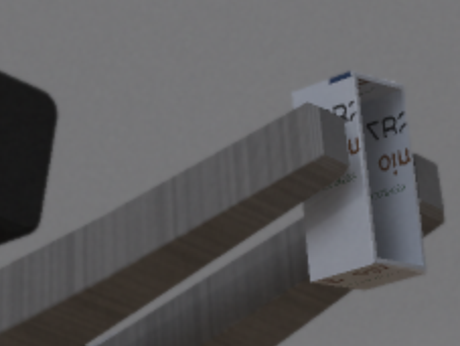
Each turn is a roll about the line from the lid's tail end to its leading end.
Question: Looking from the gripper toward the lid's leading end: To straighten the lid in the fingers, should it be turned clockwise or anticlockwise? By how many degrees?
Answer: 13° anticlockwise
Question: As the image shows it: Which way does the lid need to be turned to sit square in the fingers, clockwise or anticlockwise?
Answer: Clockwise
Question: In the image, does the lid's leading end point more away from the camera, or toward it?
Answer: Toward
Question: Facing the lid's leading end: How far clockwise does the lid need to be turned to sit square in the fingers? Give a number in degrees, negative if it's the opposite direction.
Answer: 13
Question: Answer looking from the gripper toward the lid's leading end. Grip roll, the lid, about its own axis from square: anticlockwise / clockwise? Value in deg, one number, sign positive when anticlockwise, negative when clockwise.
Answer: -13
